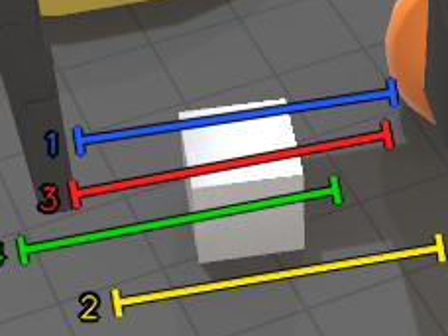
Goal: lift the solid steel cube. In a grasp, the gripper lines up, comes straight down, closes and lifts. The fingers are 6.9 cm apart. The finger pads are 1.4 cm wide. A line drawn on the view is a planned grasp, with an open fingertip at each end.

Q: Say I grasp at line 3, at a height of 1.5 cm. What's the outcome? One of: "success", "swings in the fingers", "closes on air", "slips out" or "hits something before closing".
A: success
